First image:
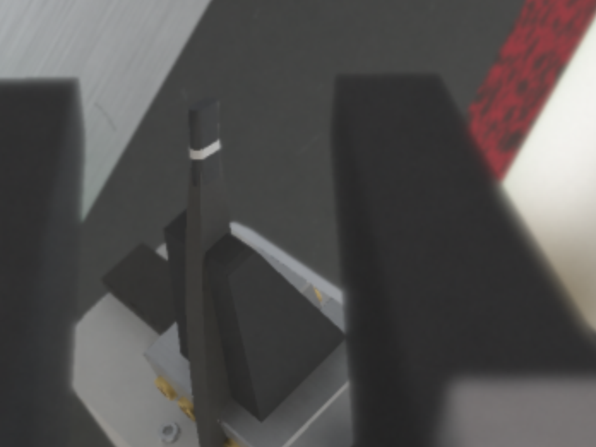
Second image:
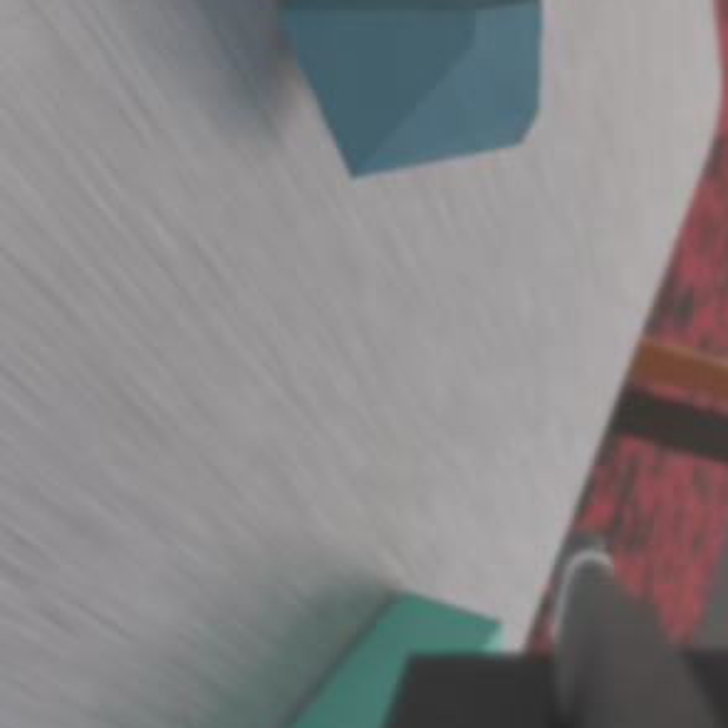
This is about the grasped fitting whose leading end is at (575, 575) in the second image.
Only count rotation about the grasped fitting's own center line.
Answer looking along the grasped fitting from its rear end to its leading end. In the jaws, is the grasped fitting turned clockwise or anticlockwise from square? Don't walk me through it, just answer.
clockwise
